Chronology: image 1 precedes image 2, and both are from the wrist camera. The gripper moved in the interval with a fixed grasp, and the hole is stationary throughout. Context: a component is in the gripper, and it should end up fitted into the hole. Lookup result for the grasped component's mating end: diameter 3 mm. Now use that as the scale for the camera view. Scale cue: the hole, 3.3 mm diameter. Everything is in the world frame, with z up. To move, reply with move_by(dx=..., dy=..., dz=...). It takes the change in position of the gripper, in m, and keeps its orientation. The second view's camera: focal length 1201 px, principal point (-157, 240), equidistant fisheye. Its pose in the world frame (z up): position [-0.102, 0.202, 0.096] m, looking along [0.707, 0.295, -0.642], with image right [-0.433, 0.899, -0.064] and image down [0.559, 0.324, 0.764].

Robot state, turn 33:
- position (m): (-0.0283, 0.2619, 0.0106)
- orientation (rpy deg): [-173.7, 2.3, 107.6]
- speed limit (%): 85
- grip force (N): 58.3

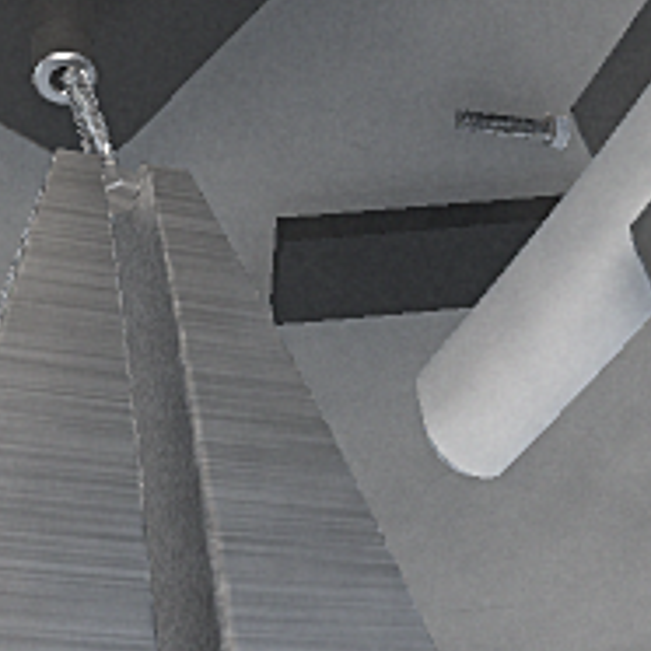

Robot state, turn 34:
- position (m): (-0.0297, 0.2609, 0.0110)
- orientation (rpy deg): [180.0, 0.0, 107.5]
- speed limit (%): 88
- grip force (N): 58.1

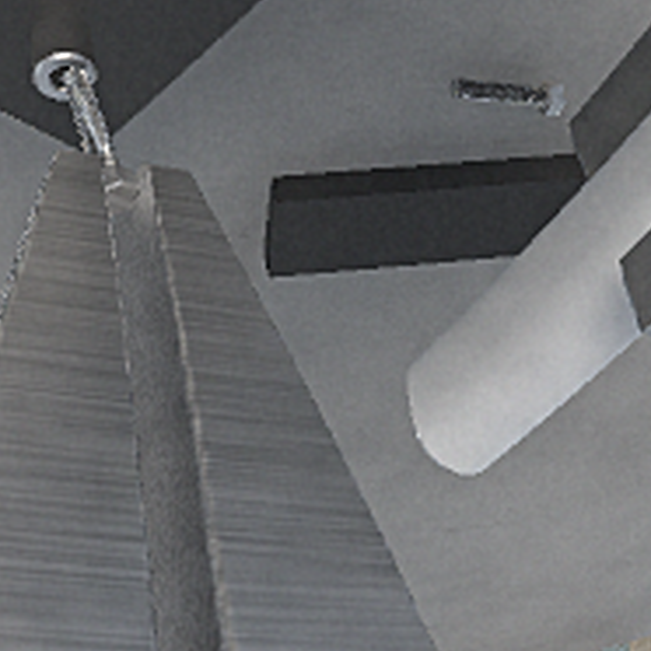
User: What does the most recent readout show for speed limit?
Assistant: 88%
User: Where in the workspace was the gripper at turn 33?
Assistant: (-0.0283, 0.2619, 0.0106)
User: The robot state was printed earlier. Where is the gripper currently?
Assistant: (-0.0297, 0.2609, 0.0110)
